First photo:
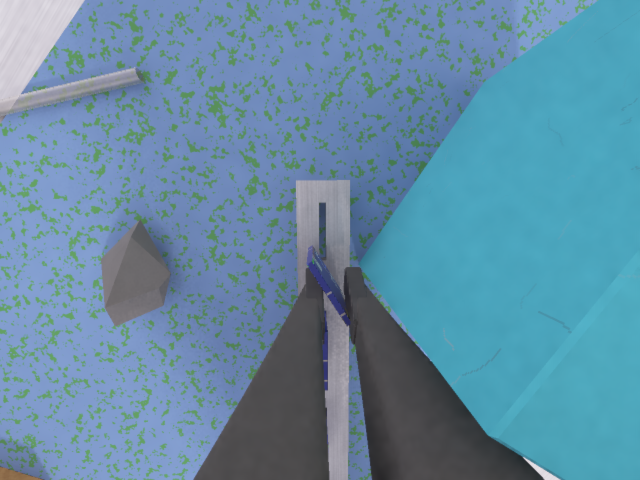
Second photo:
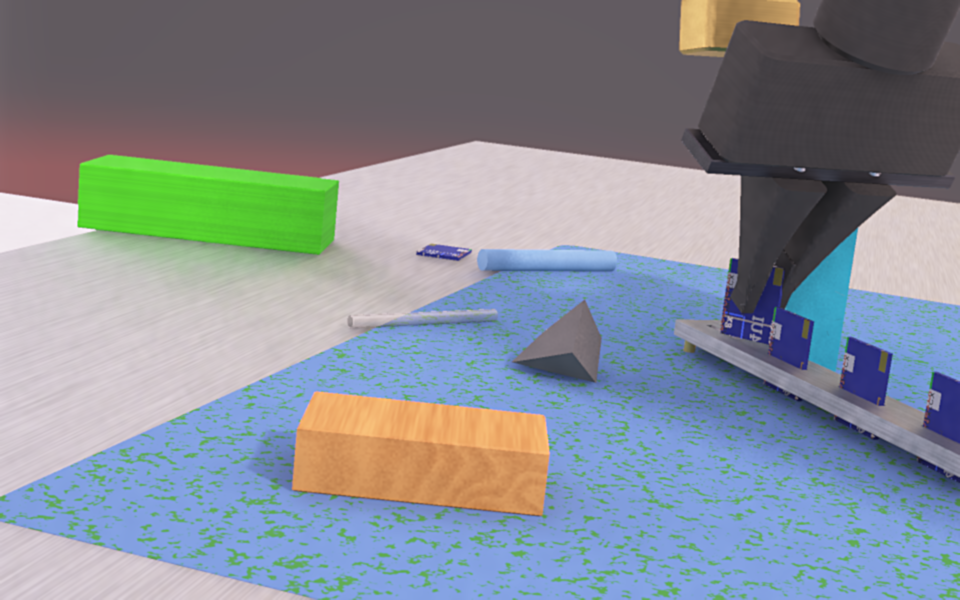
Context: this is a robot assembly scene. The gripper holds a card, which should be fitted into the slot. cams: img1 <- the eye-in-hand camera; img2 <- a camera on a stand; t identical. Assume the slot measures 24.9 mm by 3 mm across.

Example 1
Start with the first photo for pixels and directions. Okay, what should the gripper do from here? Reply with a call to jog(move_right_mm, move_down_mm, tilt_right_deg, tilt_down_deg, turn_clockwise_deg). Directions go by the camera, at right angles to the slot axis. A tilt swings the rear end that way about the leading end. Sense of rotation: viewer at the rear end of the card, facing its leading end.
jog(-1.1, -16.3, 0, 0, 32)
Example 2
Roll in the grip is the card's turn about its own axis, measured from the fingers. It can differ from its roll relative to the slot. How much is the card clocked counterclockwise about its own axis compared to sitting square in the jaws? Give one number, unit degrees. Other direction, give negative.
31.7
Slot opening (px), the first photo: (322, 231)
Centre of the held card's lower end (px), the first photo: (325, 269)
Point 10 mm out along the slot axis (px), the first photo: (323, 234)
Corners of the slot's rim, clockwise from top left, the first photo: (318, 202), (326, 202), (326, 260), (319, 260)
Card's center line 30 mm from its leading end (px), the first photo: (329, 292)
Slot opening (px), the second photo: (723, 331)
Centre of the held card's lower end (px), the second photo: (746, 339)
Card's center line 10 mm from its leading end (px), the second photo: (750, 315)
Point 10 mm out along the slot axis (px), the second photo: (726, 308)
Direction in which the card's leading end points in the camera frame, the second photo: [-0.10, 0.97, 0.20]
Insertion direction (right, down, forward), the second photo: [-0.10, 0.97, 0.20]
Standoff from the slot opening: 1 mm
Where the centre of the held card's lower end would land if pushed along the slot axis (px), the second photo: (746, 341)
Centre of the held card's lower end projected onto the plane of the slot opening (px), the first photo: (325, 268)
